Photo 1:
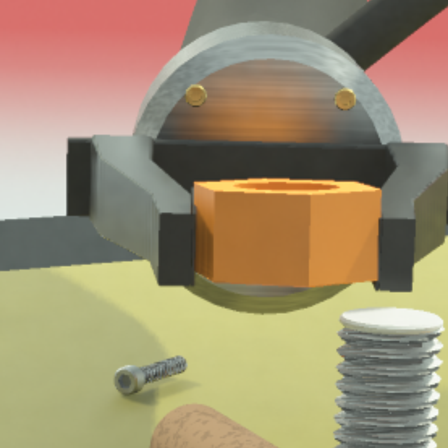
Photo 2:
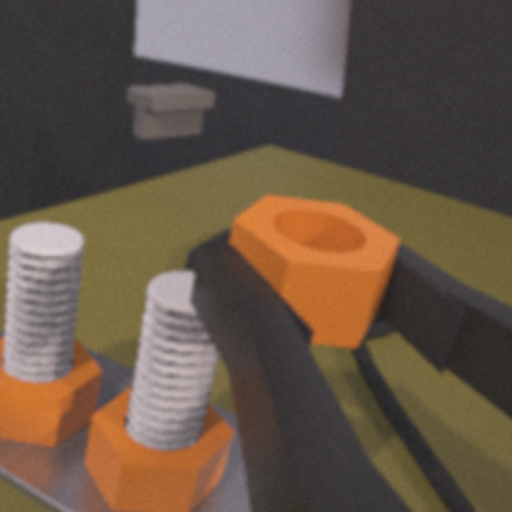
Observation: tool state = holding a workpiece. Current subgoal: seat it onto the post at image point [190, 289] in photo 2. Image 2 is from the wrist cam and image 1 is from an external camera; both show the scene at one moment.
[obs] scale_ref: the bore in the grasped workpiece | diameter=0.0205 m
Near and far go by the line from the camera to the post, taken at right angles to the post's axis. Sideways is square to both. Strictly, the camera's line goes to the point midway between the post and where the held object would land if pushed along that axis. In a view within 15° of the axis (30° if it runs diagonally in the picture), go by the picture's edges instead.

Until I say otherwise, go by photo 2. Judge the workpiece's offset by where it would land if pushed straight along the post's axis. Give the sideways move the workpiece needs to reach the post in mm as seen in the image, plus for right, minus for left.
-25.1 mm
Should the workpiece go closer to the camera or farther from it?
Farther
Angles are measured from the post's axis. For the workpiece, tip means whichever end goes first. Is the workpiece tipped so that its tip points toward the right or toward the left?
Its tip points toward the left.
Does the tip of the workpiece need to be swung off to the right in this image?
Yes.
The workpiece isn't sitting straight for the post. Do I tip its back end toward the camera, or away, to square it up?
Away
